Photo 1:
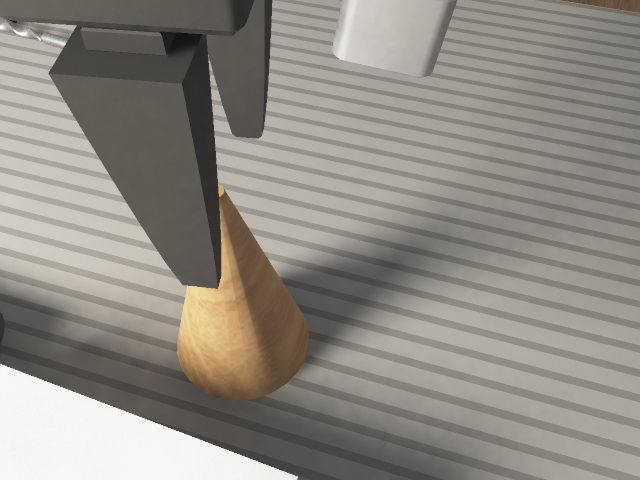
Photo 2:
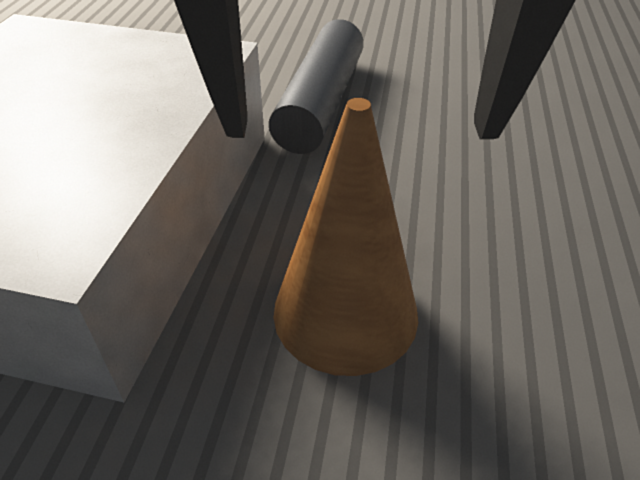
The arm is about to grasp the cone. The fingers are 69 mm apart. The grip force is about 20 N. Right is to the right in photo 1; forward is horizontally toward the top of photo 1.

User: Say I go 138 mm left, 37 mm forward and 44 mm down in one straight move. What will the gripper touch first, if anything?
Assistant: Nothing
